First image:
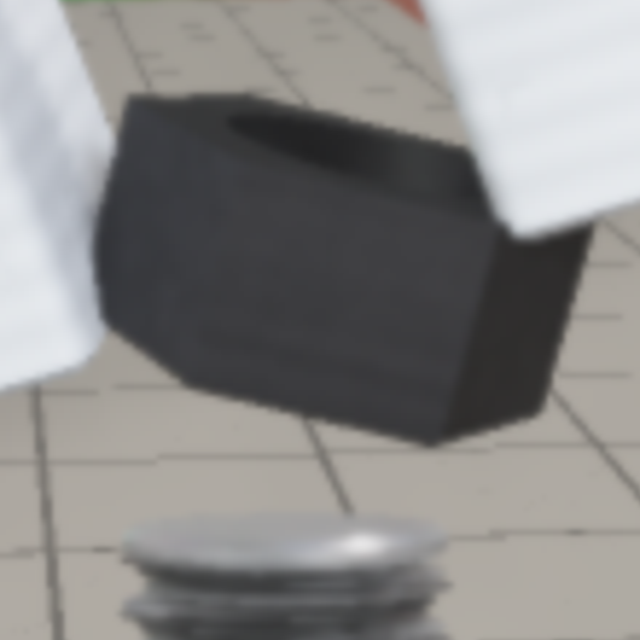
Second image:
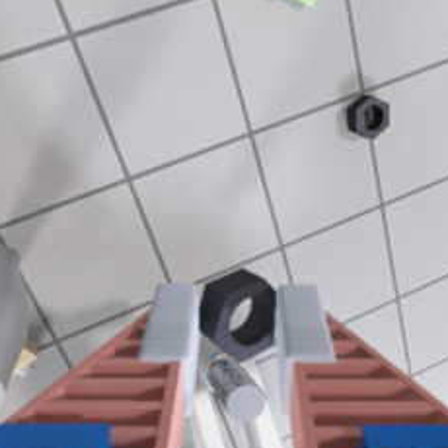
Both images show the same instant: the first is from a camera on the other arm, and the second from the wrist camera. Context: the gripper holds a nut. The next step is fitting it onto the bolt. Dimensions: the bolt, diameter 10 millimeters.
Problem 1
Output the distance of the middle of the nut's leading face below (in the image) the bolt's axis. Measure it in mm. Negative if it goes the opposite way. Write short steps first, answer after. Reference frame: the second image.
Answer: Leading end at (230,308), bolt at (247,403)
Gap along the axis ≈ 4.0 mm
Pushed straight on, it lands at (225,304)
Its miss has a component of 100.8 px up in the image
Scale that way ≈ 4.22 px/mm
Offset = 100.8 / 4.22 = 23.9 mm
So: -23.9

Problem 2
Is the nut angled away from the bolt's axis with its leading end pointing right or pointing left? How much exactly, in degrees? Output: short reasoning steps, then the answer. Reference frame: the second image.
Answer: Leading end at (230,308)
10 mm back along its center line: (256,324)
If it were straight, that would be at (243,318)
The difference has a component of 14.4 px right
At about 4.84 px/mm, that's 14.4 / 4.84 = 3.0 mm
Its tail end leans asin(3.0 / 10) = 17° that way, so its leading end points left
So: 17° left

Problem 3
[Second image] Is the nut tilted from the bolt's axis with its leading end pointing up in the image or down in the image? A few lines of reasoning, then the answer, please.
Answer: Leading end at (230,308)
10 mm back along its center line: (256,324)
If it were straight, that would be at (243,318)
The difference has a component of 7.3 px down in the image
At about 4.89 px/mm, that's 7.3 / 4.89 = 1.5 mm
Its tail end leans asin(1.5 / 10) = 9° that way, so its leading end points up in the image
So: up
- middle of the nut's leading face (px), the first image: (308,364)
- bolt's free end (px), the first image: (284,526)
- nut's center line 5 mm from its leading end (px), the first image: (340,242)
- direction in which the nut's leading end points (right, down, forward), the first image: [-0.23, 0.95, 0.23]
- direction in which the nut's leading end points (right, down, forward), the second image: [-0.55, -0.29, 0.78]
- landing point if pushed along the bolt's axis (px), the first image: (309,468)
